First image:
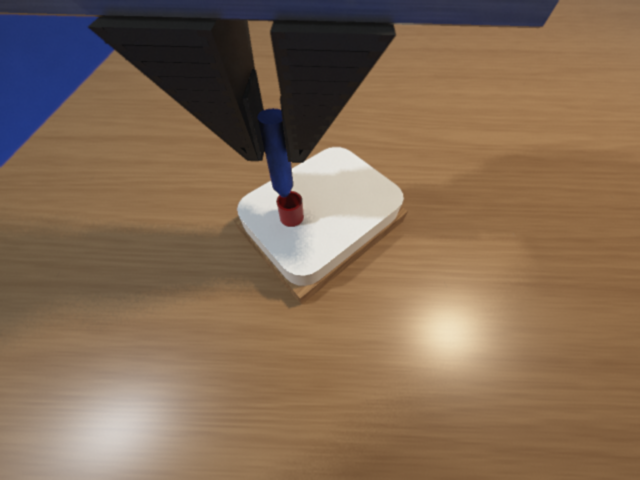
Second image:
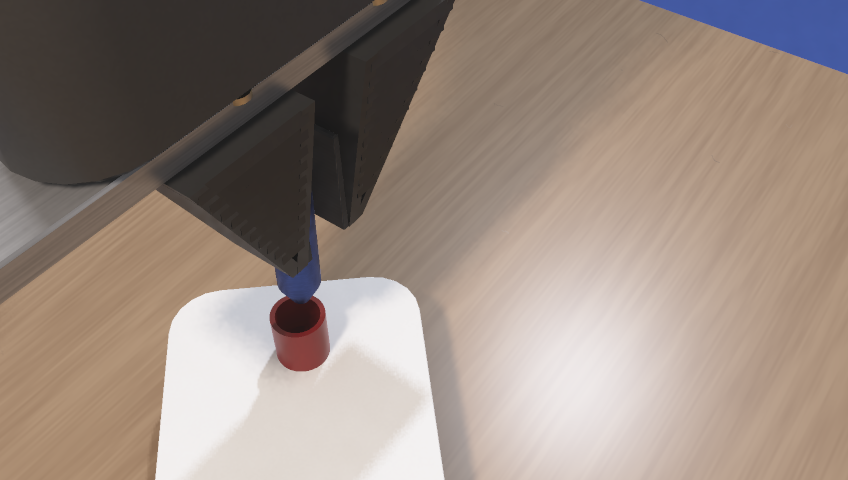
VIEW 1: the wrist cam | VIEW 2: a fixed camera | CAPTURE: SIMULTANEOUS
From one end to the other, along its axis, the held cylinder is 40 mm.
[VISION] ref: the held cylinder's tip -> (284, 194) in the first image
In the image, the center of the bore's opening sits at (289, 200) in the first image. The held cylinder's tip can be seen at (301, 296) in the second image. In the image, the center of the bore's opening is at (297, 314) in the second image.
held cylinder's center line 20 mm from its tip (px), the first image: (278, 160)
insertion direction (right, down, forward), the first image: [-0.01, 0.52, 0.85]
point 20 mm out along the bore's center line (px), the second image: (287, 258)
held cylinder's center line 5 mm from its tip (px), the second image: (299, 283)
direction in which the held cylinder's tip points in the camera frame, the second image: [-0.02, 0.66, 0.75]
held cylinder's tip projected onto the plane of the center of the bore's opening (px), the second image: (303, 309)
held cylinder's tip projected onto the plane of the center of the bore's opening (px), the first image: (285, 200)

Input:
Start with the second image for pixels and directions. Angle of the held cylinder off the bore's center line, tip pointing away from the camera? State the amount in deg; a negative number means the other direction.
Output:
+1

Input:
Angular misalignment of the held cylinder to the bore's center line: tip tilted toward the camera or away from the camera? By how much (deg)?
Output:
1° away

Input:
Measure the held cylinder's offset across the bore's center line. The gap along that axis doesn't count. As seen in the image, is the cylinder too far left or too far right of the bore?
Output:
Too far right

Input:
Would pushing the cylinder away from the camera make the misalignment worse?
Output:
Yes

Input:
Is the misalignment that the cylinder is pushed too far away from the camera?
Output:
Yes
